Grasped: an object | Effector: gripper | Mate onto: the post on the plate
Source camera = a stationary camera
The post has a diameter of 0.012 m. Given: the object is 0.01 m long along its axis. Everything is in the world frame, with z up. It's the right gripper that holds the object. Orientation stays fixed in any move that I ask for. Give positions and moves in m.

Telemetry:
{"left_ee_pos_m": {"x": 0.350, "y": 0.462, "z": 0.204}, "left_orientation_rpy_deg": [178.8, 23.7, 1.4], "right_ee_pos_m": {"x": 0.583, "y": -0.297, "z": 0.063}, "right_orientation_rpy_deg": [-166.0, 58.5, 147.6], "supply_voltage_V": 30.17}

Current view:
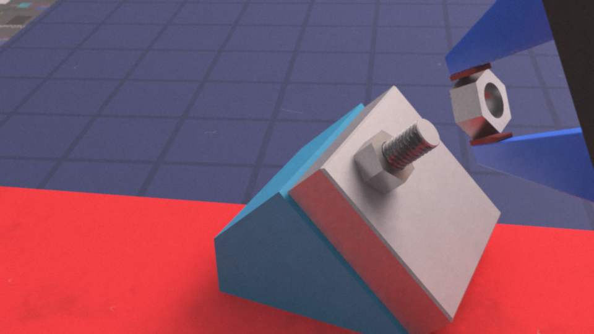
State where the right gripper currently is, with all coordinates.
{"x": 0.583, "y": -0.297, "z": 0.063}

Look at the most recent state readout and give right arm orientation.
[-166.0, 58.5, 147.6]
